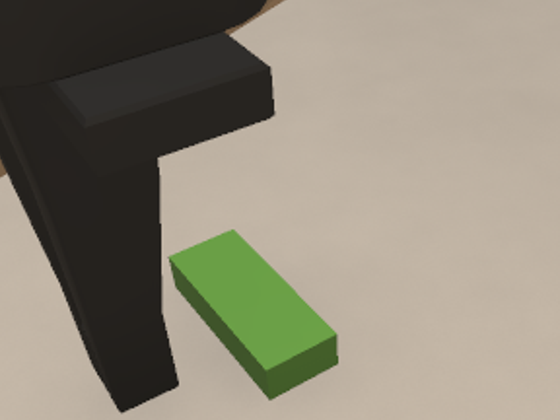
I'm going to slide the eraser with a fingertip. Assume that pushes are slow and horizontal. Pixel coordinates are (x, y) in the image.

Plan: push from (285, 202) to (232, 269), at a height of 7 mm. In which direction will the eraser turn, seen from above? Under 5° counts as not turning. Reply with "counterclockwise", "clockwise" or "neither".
counterclockwise
